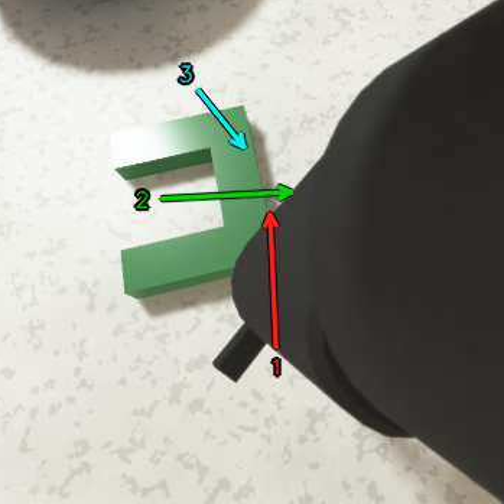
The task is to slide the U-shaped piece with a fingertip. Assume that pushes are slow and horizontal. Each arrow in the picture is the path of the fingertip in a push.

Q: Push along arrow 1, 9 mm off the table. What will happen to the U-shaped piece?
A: It slides, and turns counterclockwise by about 20° (seen from above).
